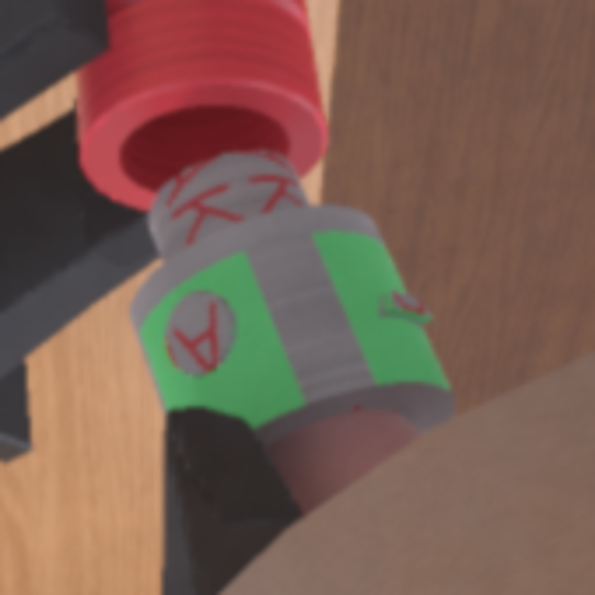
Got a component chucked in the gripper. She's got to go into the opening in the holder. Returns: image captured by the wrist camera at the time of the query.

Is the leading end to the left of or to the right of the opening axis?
right

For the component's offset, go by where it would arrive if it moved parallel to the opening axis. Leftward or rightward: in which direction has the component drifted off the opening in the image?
Rightward

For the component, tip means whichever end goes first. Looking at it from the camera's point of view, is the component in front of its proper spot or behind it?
behind

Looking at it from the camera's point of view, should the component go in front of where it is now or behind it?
front

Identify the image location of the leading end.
[220, 193]

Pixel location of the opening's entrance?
[204, 153]

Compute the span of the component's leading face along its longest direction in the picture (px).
147 px

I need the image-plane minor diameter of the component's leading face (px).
68 px

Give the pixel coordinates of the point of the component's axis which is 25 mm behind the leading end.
[319, 438]

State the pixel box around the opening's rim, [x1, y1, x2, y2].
[118, 104, 290, 198]

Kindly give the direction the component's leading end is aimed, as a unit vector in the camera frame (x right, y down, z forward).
[-0.27, -0.79, 0.55]

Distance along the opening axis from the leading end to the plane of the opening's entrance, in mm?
4 mm

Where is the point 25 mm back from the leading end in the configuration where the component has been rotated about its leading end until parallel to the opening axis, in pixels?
[250, 447]

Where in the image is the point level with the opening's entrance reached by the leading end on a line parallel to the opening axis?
[216, 160]

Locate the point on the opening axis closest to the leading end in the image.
[207, 186]
